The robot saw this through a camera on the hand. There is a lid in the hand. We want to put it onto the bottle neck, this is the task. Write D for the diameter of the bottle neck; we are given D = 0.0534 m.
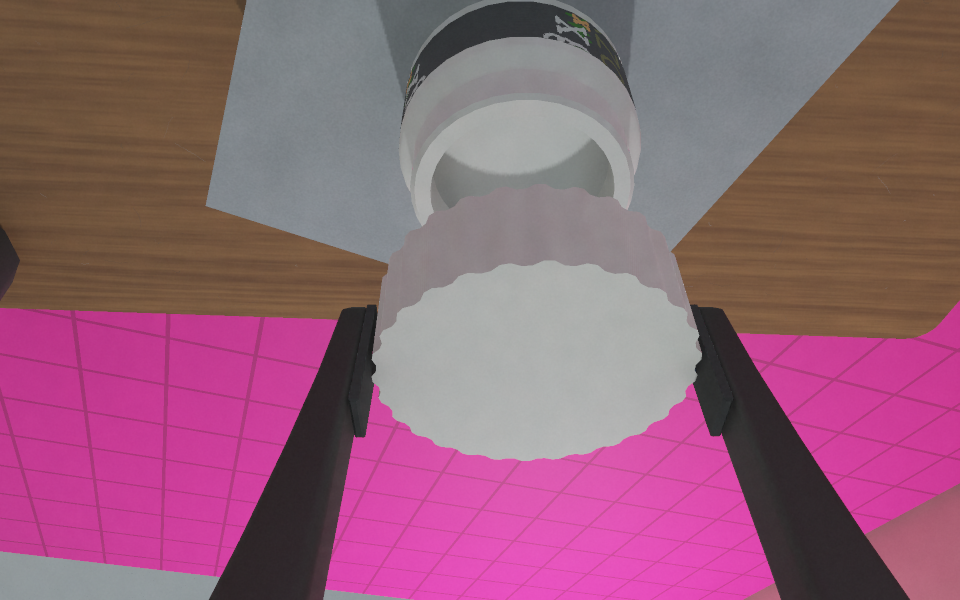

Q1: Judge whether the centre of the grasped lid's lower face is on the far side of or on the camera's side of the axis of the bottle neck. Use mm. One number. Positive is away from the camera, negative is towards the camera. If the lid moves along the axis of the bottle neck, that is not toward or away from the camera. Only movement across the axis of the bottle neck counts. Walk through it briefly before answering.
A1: Leading end at (529, 303), bottle neck at (522, 196)
Gap along the axis ≈ 34.5 mm
Pushed straight on, it lands at (522, 196)
Its miss has a component of 0.2 px away from the camera
Scale that way ≈ 3.32 px/mm
Offset = 0.2 / 3.32 = 0.1 mm
So: 0.1
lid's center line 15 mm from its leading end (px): (534, 361)
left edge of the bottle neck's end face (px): (416, 204)
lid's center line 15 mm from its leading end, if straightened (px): (533, 362)
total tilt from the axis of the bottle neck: 1°
